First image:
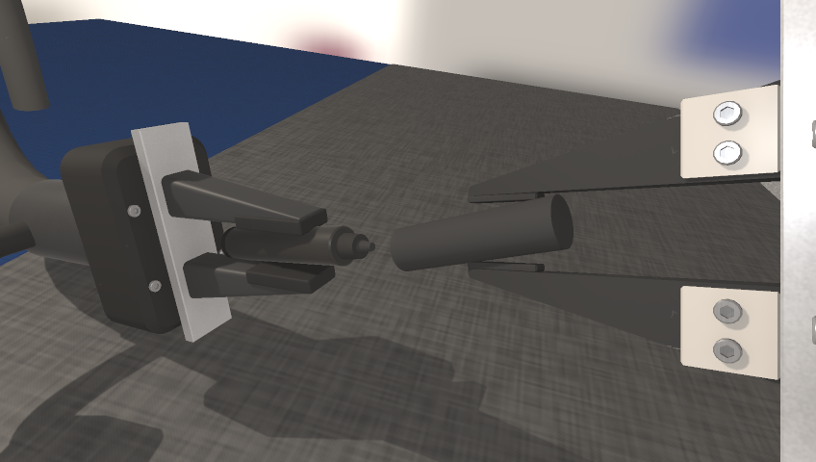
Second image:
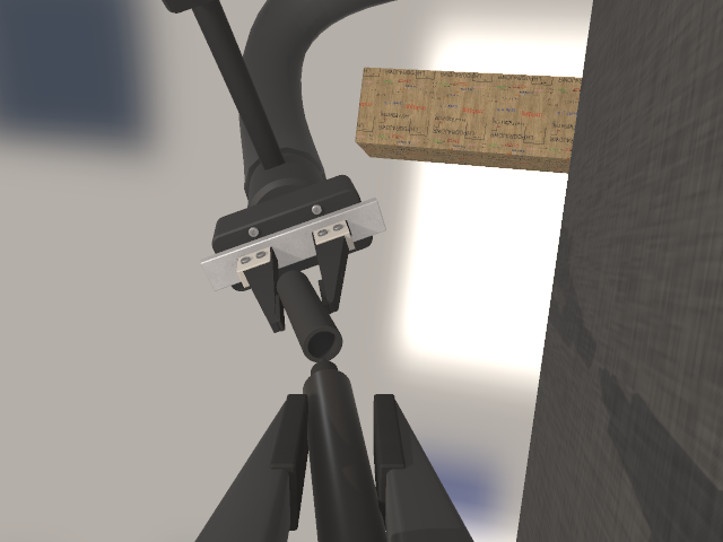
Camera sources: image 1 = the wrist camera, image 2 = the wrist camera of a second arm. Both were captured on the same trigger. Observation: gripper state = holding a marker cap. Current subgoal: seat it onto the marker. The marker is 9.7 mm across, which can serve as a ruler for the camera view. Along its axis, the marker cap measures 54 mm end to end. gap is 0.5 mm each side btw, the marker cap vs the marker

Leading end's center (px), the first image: x=404, y=249
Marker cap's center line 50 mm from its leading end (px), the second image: x=294, y=289
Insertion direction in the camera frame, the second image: [0.15, 0.43, -0.89]
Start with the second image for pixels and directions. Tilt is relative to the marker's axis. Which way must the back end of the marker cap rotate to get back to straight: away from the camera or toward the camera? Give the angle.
Toward the camera, 2°
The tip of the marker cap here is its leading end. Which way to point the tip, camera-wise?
Away from the camera.
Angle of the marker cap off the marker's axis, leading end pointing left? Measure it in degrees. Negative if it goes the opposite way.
-9
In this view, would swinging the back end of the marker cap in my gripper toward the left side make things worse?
Yes
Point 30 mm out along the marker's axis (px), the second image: x=314, y=316
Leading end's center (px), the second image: x=322, y=344
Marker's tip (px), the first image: x=372, y=246
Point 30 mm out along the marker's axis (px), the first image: x=444, y=248
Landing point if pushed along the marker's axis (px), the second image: x=326, y=365
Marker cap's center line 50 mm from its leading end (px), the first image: x=549, y=224
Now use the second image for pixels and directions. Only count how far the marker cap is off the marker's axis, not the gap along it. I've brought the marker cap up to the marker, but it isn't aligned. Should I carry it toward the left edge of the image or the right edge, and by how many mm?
The left edge, 1.1 mm
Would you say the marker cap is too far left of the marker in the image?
No
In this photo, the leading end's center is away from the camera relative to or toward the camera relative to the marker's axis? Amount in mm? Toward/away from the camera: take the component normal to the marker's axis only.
Away, 1.7 mm
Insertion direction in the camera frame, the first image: [-0.77, 0.00, 0.64]
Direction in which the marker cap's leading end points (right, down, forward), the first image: [-0.76, 0.16, 0.63]
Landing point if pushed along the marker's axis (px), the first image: x=376, y=248
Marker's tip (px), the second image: x=322, y=362
